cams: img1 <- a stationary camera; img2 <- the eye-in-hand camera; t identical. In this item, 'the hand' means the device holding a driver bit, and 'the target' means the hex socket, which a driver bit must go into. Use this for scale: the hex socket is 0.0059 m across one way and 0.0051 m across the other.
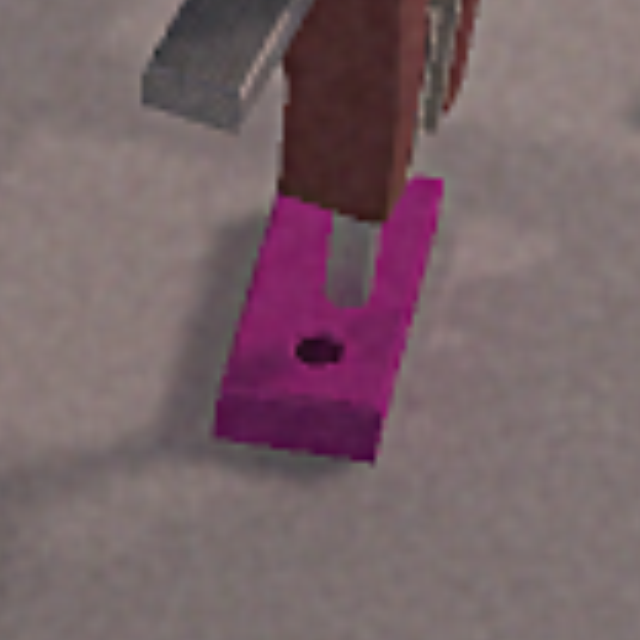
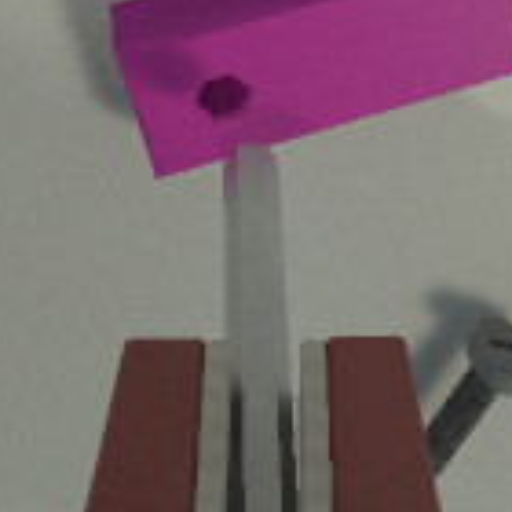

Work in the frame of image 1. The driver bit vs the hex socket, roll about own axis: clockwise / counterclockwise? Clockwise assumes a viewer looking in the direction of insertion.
clockwise
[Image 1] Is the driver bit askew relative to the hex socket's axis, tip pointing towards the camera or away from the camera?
away
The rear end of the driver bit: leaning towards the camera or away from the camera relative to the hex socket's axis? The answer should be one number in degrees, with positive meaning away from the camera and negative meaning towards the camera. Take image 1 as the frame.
-7
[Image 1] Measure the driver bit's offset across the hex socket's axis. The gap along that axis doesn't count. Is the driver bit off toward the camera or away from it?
away
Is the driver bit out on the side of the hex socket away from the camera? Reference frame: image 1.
Yes
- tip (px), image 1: (347, 295)
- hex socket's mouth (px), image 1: (318, 347)
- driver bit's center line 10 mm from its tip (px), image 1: (355, 234)
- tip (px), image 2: (251, 159)
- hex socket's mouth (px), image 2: (222, 99)
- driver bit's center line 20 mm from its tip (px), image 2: (256, 335)
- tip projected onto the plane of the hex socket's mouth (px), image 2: (241, 110)
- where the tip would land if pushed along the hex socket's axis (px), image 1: (339, 341)
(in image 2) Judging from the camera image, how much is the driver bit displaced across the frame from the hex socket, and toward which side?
1.8 mm toward the right
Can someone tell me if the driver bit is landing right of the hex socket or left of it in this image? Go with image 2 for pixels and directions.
It's landing right of it.
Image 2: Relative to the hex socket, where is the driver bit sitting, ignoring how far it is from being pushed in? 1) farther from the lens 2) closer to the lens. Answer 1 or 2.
1
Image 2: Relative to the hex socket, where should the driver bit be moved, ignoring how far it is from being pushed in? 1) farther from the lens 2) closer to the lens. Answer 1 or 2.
2
